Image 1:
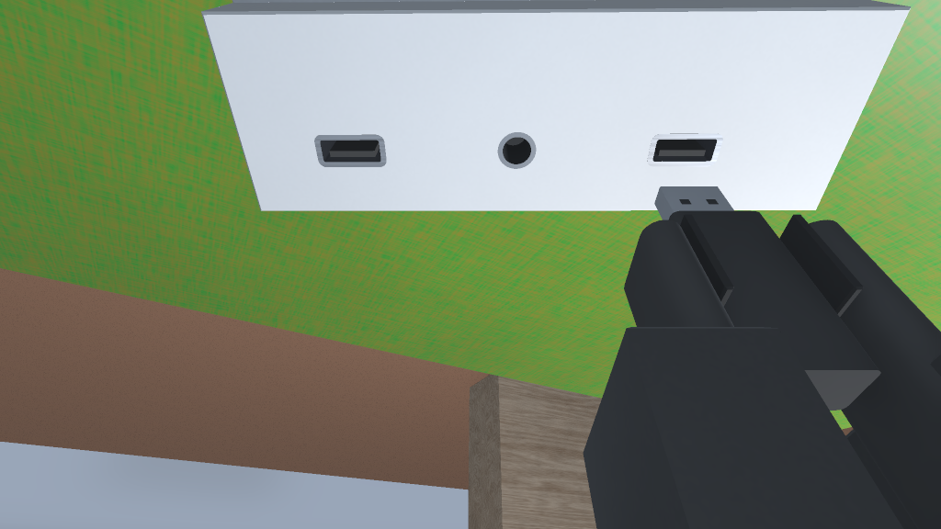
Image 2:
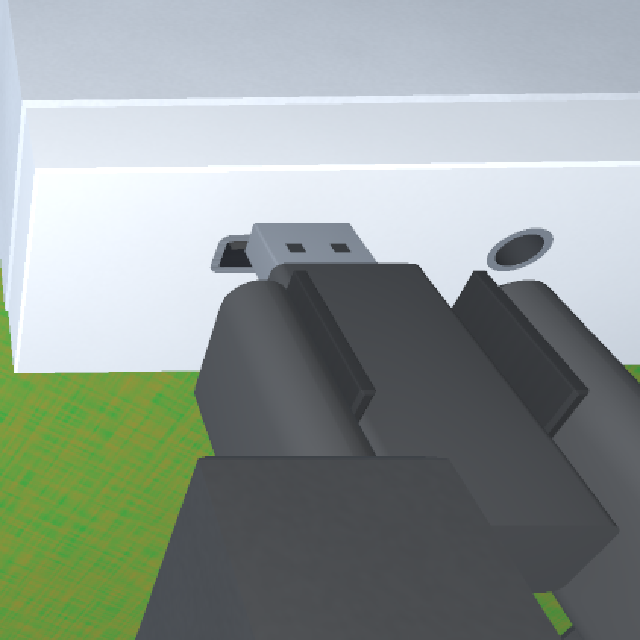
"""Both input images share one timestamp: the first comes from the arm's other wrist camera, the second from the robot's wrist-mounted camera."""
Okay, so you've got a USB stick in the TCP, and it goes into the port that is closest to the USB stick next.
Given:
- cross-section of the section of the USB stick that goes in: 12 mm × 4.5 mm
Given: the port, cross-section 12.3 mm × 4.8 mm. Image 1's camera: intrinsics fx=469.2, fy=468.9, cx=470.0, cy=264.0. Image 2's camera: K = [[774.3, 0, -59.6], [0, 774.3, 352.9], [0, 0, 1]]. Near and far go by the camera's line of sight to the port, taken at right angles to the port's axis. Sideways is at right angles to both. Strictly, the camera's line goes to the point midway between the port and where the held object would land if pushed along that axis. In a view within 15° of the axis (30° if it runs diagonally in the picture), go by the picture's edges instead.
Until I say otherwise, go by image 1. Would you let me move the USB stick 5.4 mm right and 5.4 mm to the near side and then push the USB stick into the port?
No. Tilt the USB stick's rear end 5 degrees right and 6 degrees to the near side, pivoting on its tip. Then make that move, and guide it straight in.
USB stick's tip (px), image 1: (685, 194)
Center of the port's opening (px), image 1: (684, 150)
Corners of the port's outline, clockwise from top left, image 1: (657, 139), (717, 139), (710, 161), (652, 161)
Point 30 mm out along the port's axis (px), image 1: (753, 222)
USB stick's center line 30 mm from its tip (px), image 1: (748, 300)
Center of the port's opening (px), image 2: (267, 253)
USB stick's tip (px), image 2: (296, 236)
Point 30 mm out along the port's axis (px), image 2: (342, 434)
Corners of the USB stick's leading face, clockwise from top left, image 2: (253, 221), (349, 221), (337, 251), (243, 251)
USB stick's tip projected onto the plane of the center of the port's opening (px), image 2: (283, 210)
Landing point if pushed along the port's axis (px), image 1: (676, 184)

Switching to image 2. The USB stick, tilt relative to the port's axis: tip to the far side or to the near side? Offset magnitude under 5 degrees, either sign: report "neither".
Far side

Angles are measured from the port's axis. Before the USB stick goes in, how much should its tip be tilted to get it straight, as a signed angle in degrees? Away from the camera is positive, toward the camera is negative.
-7°

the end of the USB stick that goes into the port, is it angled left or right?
left

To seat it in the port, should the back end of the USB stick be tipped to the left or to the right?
left
